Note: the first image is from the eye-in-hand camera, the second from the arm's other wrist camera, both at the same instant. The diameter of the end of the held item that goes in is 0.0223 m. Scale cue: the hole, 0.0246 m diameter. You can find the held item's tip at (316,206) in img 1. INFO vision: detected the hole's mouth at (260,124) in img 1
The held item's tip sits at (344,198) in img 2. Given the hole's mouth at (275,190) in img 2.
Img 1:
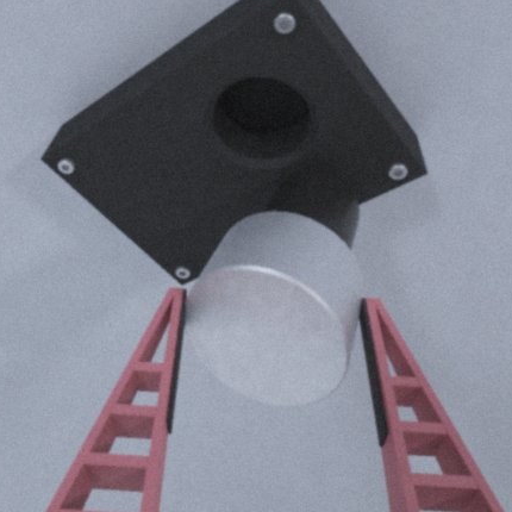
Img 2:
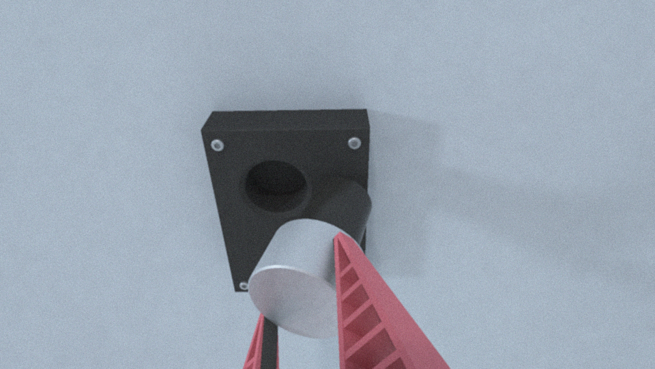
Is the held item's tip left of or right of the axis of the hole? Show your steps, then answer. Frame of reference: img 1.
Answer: Tip at (316,206), hole at (260,124)
Gap along the axis ≈ 4.3 mm
Pushed straight in, it lands at (316,195)
Its miss has a component of 58.2 px right
Scale that way ≈ 3.94 px/mm
Offset = 58.2 / 3.94 = 14.8 mm
So: Right
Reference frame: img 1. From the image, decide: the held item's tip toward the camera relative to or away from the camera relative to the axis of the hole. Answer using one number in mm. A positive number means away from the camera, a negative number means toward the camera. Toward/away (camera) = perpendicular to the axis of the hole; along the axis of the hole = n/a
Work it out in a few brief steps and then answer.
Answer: Img 1: tip at (316,206), hole at (260,124)
Img 2: tip at (344,198), hole at (275,190)
Let g be the gap along the axis, d the offset away from img 1's camera, and s the offset to the right in img 1
s ≈ 14.8 mm
In img 1 it looks 19.3 mm out along the axis: 0.56 g + 0.82 d - 0.08 s = 19.3
In img 2 it looks 25.9 mm across the axis (right is positive): 0.93 d + 0.36 s = 25.9
Solving: g = 4.2 mm, d = 22.1 mm
So: 22.1
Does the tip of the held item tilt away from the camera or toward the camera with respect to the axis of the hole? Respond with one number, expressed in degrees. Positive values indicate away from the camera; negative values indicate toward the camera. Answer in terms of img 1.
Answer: 11
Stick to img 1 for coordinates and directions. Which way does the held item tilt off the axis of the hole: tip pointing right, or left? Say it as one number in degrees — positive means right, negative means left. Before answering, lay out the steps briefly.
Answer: Tip at (316,206)
30 mm back along its center line: (288,275)
If it were straight, that would be at (319,301)
The difference has a component of 32.4 px left
At about 4.74 px/mm, that's 32.4 / 4.74 = 6.8 mm
Its back end leans asin(6.8 / 30) = 13° that way, so its tip points right
So: 13
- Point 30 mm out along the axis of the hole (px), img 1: (251,207)
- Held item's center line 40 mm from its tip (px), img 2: (308,279)
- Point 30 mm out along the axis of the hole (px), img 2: (264,242)
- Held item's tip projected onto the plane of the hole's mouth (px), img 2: (343,191)
